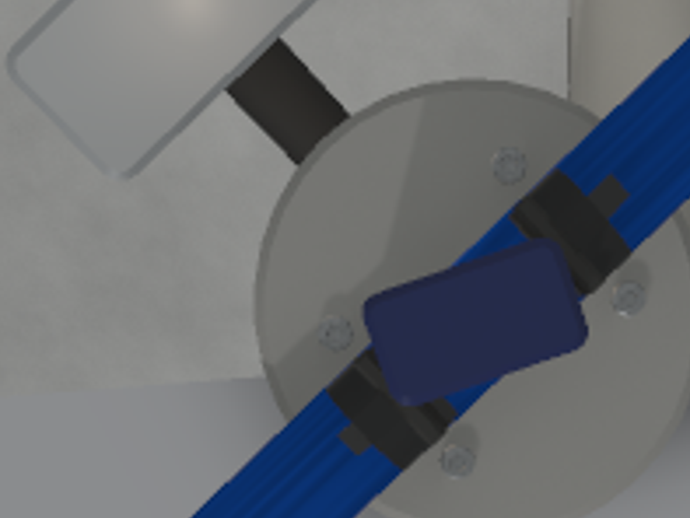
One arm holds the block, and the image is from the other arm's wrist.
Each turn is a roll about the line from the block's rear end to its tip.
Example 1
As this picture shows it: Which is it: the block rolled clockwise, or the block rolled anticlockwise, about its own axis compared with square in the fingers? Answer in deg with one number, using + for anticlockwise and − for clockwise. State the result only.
-24
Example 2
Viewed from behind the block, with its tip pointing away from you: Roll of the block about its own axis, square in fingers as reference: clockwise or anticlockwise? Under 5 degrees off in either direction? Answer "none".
Anticlockwise
